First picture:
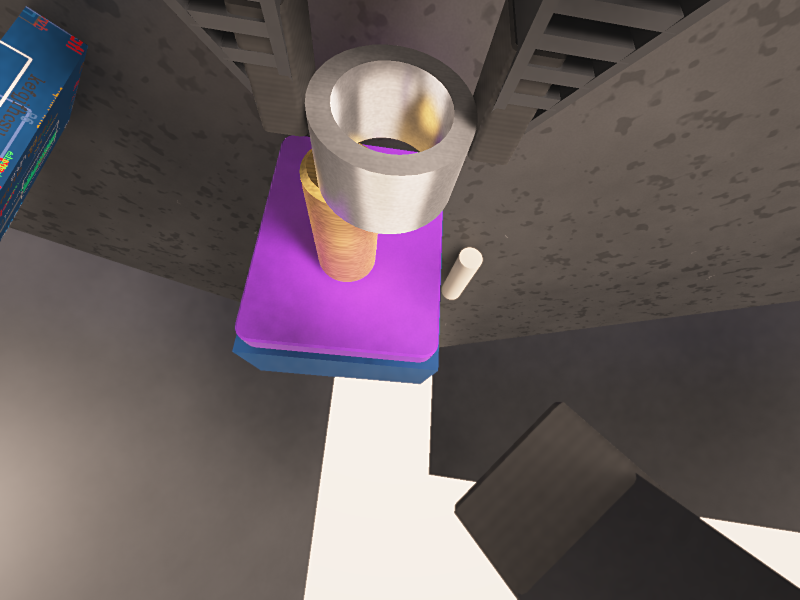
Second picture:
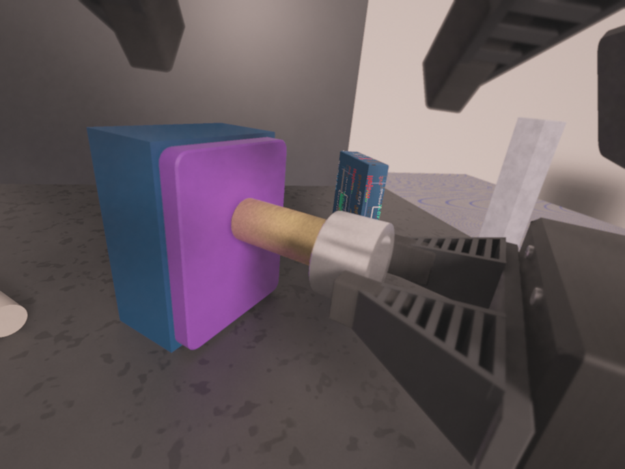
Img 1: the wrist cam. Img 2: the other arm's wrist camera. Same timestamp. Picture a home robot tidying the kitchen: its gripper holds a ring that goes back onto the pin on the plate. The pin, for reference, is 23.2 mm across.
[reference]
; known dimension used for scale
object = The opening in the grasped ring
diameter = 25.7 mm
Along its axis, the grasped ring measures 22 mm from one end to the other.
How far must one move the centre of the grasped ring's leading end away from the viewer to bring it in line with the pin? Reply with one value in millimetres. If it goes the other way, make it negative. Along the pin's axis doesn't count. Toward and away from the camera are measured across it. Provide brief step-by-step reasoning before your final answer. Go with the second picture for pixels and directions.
The second picture: leading end at [330, 251], pin at [334, 248]
The first picture: leading end at [385, 175], pin at [341, 166]
Let g be the gap along the axis, d the offset away from the second picture's camera, and s the offset downward in the second picture
s ≈ 2.3 mm
In the second picture it looks -1.4 mm out along the axis: 0.94 g + 0.35 d = -1.4
In the first picture it looks 11.4 mm across the axis (right is positive): -0.79 d + 0.62 s = 11.4
Solving: g = 3.2 mm, d = -12.6 mm
So: 12.6
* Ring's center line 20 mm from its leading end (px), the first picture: [392, 111]
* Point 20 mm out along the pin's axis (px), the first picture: [337, 101]
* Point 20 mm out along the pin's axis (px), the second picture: [375, 261]
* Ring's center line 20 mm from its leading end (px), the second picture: [375, 266]
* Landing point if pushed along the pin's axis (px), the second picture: [323, 249]
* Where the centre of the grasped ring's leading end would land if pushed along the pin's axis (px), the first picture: [385, 183]
